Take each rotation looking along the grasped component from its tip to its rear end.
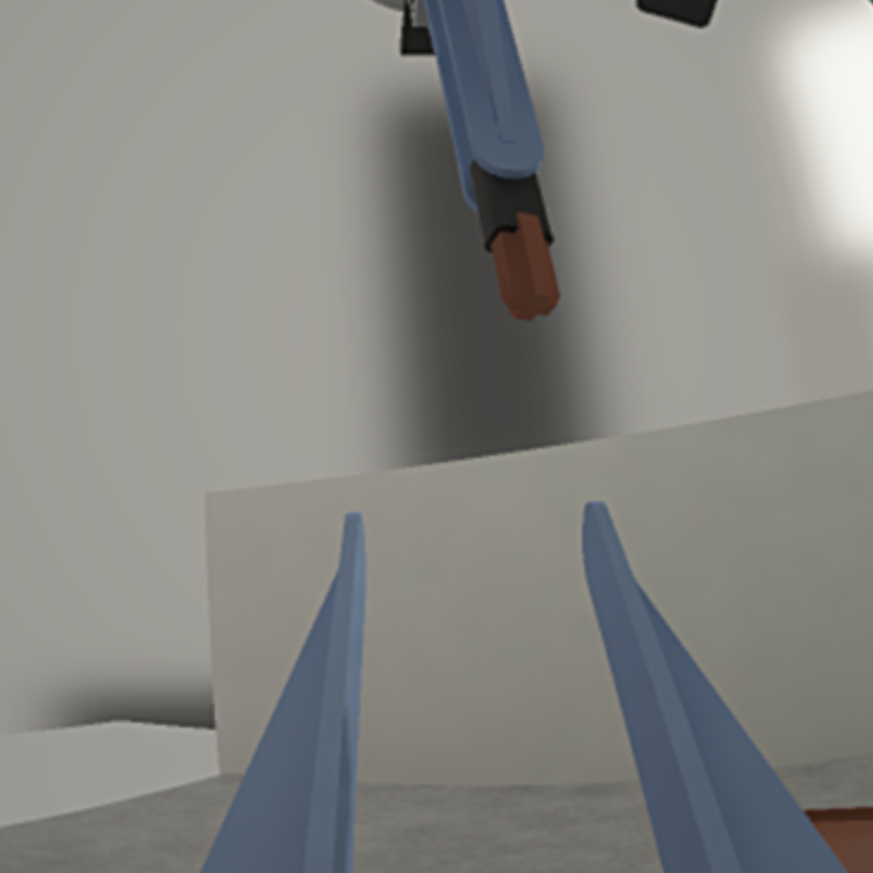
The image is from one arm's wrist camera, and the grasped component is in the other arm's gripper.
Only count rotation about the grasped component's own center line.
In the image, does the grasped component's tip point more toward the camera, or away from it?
Toward
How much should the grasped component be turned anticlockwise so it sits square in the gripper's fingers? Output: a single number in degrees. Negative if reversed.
16
